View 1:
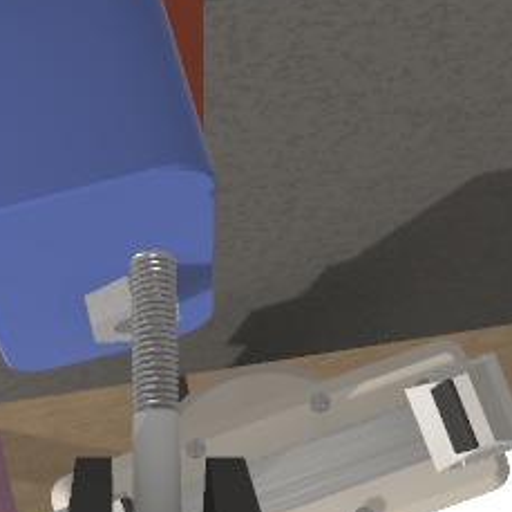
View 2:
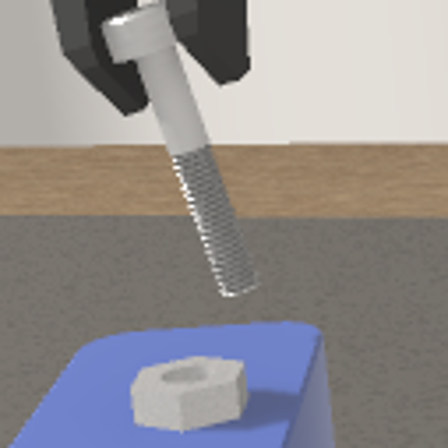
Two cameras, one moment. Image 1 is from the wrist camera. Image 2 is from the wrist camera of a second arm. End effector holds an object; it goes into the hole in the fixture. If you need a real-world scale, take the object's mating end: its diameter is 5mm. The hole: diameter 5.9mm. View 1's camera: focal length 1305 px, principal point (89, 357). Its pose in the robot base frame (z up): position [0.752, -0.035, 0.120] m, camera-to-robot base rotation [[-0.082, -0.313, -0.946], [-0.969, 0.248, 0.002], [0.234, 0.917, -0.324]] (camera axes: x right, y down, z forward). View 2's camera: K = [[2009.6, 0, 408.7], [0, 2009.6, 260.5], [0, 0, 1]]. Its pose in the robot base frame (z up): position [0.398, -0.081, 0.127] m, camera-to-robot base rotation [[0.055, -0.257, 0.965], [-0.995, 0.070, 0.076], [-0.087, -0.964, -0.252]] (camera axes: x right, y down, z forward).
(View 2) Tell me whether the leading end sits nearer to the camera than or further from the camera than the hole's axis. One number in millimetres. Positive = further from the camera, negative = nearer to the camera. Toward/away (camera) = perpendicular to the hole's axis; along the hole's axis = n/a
23.8

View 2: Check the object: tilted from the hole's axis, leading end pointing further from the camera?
no

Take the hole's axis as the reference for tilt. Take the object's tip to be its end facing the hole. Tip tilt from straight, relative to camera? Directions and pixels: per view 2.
3° toward the camera.

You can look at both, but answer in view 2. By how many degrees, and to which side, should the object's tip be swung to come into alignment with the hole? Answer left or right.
13 degrees, left

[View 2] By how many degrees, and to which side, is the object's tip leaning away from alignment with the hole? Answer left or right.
13 degrees, right

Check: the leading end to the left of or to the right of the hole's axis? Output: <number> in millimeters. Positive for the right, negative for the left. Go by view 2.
6.9
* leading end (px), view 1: (153, 258)
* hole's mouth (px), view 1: (136, 323)
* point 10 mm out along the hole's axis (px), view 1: (156, 397)
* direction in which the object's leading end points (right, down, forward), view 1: [0.00, -0.95, 0.32]
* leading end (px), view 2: (241, 289)
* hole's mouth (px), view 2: (188, 374)
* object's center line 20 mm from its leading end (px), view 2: (182, 128)
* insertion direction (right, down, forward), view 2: [0.09, 0.96, 0.25]
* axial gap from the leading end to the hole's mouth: 2.2 mm
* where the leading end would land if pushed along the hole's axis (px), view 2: (243, 307)
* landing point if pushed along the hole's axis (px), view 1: (148, 240)

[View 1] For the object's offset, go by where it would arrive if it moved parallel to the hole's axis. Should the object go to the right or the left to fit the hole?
It should go to the left.

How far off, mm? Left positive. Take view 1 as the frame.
-3.8 mm
